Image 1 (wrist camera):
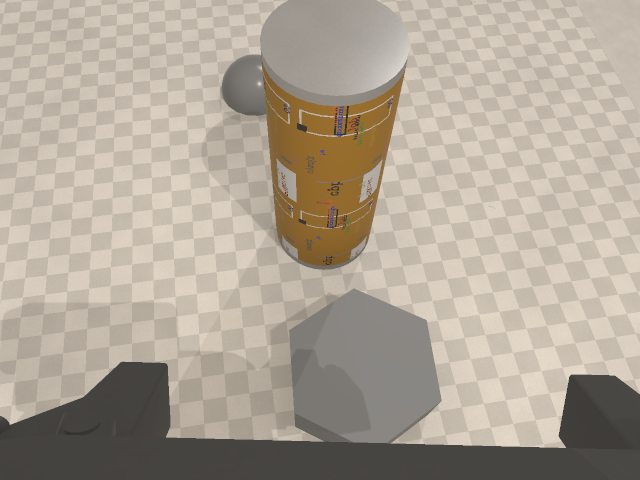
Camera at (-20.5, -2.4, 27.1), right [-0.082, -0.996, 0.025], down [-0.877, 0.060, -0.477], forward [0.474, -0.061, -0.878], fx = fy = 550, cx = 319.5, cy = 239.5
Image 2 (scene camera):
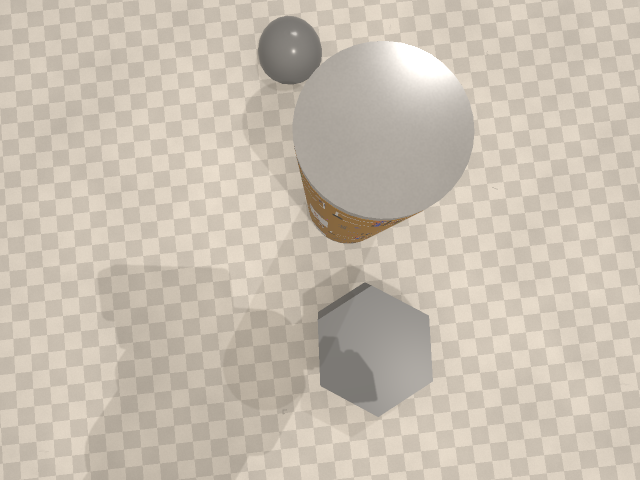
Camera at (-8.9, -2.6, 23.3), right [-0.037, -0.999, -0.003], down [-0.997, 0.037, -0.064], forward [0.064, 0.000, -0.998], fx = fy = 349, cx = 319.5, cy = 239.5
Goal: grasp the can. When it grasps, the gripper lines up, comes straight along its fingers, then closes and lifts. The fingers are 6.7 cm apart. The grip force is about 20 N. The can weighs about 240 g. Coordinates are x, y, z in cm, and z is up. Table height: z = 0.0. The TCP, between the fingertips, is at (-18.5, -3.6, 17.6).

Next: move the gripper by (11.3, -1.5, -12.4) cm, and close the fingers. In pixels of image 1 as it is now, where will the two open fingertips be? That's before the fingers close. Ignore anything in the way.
(269, 209) and (413, 214)

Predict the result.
It slips out as the fingers close.

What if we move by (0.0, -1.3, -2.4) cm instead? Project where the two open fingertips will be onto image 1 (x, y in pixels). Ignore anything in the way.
(257, 417) and (576, 425)

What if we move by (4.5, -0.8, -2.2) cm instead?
(230, 226) and (503, 235)
